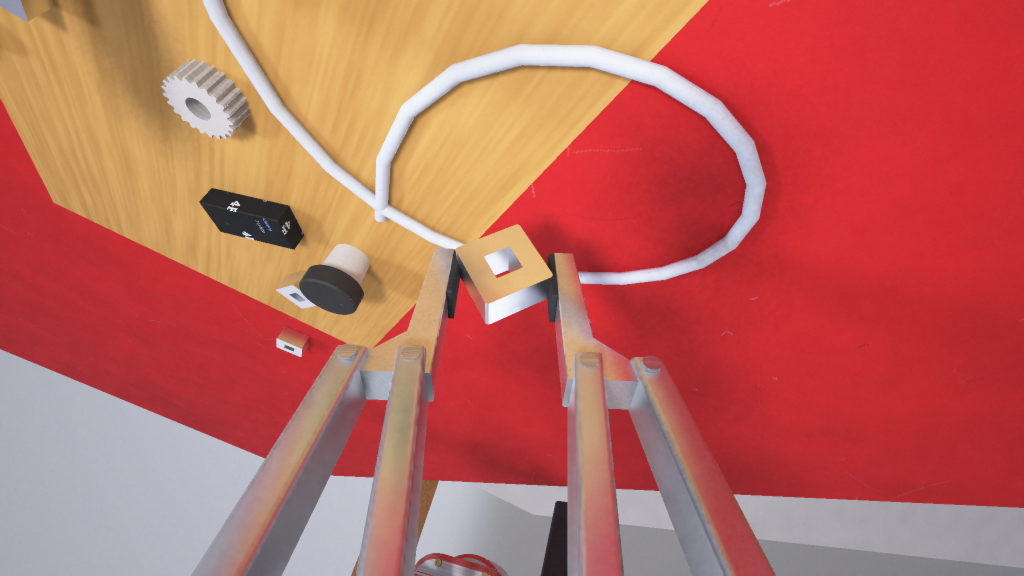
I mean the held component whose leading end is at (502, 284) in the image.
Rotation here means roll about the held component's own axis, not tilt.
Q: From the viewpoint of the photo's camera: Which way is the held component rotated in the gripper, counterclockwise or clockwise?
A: Counterclockwise

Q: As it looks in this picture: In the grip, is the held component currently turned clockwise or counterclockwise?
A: Counterclockwise

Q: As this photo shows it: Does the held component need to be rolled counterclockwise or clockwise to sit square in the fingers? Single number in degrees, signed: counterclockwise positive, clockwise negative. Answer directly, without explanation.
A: -29.0
